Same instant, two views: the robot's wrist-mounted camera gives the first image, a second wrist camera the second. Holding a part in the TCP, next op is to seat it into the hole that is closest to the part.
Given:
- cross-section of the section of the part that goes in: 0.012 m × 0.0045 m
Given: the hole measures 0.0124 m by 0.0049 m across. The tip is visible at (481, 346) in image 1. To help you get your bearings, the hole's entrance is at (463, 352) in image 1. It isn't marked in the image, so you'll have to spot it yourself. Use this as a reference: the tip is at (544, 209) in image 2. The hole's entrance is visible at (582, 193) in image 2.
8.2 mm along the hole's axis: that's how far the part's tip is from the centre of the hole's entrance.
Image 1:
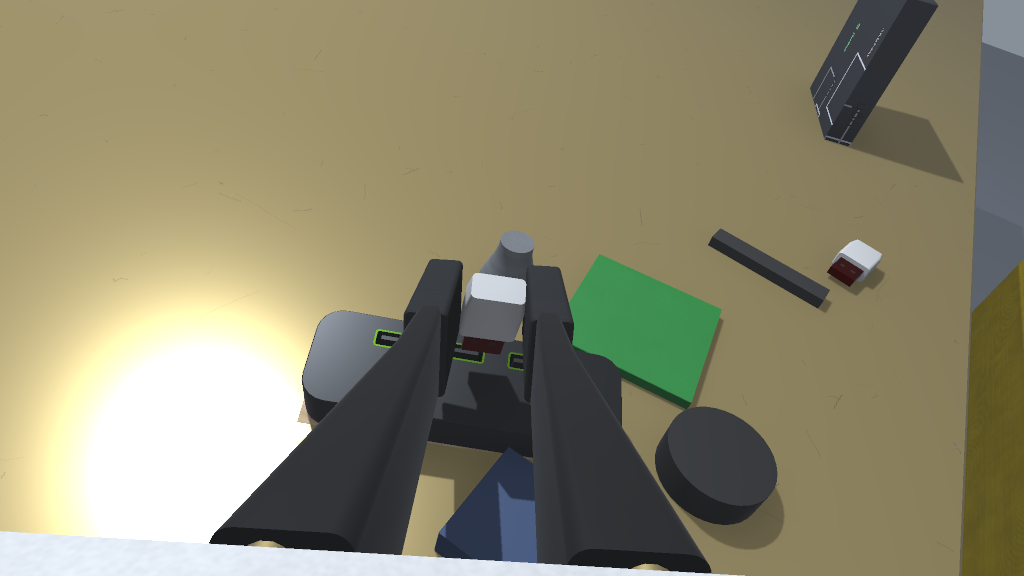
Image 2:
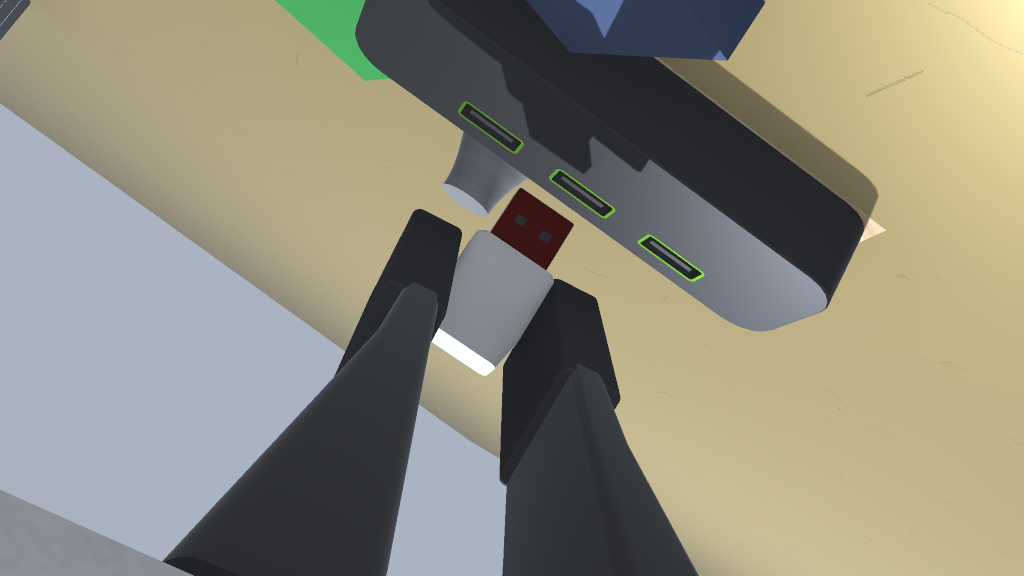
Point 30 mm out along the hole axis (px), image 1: (477, 298)
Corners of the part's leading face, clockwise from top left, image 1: (462, 336), (501, 342), (500, 355), (460, 349)
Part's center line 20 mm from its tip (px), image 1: (491, 311)
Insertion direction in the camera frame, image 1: [-0.18, 0.58, 0.80]
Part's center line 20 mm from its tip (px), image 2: (490, 294)
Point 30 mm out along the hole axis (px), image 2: (502, 321)
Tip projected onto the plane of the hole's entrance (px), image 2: (565, 176)
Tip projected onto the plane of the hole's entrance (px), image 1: (477, 359)
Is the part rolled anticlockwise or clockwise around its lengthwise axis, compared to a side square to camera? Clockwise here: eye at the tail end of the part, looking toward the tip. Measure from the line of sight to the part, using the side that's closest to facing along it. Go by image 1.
Anticlockwise
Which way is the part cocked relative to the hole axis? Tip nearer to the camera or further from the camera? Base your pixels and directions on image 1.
Further
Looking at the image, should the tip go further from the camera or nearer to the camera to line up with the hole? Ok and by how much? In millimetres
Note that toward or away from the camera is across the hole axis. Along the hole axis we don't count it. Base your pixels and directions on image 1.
1.1 mm further
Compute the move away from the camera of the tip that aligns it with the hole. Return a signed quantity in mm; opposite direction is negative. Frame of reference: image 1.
+1.1
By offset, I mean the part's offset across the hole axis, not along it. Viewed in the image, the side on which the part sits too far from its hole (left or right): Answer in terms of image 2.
Left
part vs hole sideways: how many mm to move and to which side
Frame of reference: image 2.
4.4 mm, right
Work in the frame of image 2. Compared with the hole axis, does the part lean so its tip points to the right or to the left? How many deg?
0°
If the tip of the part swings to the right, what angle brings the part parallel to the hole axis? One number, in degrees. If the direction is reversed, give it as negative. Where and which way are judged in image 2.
0
